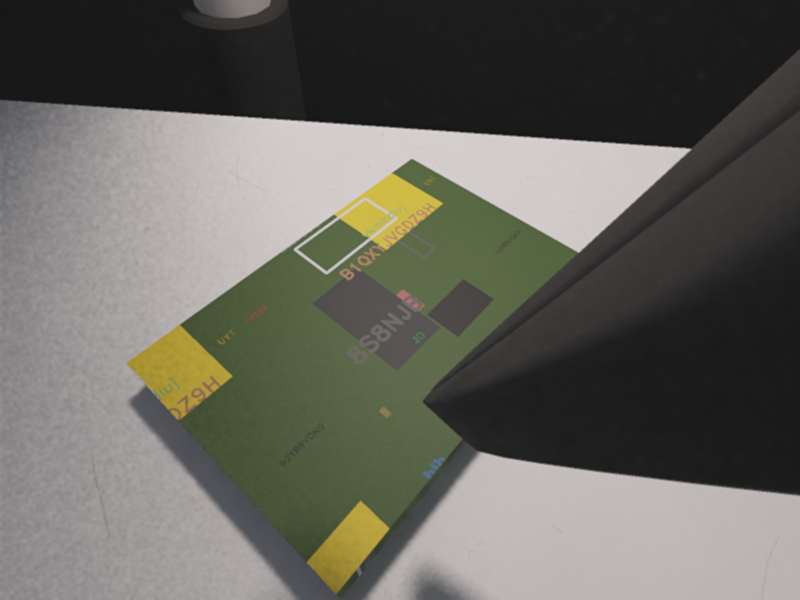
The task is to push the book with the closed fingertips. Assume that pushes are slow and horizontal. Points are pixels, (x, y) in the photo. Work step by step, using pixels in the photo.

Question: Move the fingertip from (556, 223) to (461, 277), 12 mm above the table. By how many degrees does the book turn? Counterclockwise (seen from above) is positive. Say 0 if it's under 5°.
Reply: Center of mass: (385, 322)
The line of the push goes through the center of mass.
That leaves almost no lever to turn it.
Answer: 0
